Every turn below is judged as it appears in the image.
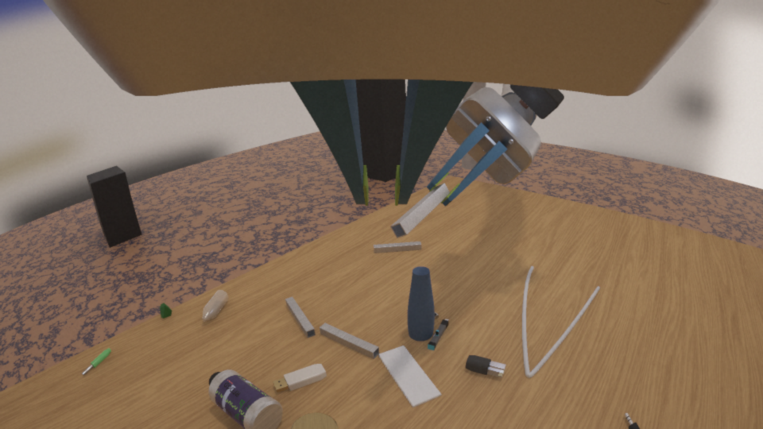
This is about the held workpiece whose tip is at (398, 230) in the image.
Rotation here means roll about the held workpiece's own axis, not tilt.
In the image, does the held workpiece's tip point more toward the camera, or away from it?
Toward

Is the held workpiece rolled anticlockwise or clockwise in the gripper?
Clockwise

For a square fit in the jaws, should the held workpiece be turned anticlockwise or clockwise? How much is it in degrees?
17° anticlockwise
